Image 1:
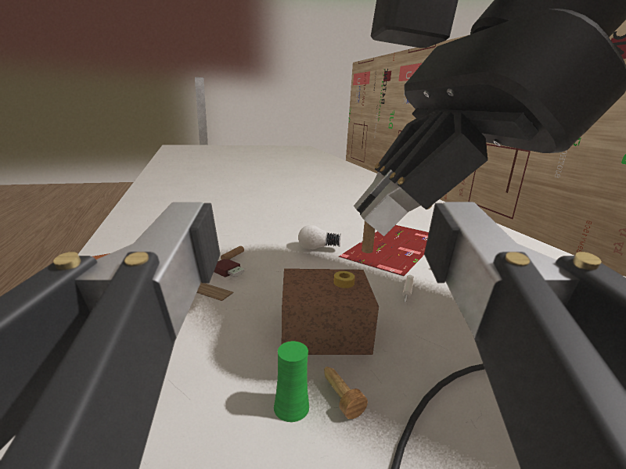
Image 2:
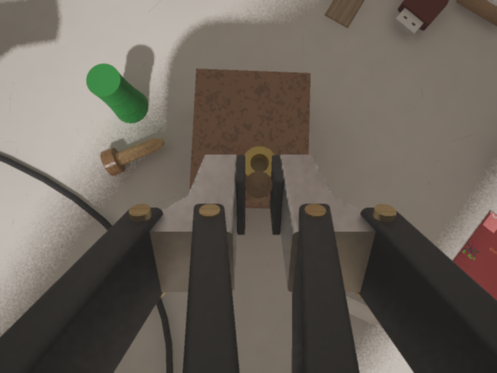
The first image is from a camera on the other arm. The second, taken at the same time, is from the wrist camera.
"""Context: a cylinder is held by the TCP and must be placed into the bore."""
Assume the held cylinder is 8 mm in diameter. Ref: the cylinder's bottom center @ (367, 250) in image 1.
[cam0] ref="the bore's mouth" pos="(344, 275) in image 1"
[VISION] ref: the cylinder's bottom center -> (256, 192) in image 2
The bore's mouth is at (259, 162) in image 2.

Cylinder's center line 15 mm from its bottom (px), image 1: (369, 231)
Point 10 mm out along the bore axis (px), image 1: (345, 263)
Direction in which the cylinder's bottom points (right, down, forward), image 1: [-0.04, 0.93, 0.35]
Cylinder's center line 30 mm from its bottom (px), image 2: (258, 184)
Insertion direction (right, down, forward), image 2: [0.00, 0.09, 1.00]
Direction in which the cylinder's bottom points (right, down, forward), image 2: [0.00, 0.09, 1.00]
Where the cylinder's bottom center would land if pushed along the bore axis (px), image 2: (255, 195)
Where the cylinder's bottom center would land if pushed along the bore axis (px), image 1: (364, 276)

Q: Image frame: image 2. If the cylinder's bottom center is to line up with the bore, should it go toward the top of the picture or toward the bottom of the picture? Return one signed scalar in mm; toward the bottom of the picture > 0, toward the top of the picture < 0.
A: -14.5

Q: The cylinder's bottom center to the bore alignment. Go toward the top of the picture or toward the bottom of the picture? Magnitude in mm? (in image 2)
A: Up, 14.5 mm

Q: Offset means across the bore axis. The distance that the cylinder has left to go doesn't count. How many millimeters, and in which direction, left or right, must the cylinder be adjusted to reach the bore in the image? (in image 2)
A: 2.0 mm, right

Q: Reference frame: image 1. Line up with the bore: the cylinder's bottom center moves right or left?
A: Left

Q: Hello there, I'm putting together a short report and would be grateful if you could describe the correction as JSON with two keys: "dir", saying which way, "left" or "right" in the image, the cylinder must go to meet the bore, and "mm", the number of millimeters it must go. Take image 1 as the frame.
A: {"dir": "left", "mm": 14.6}
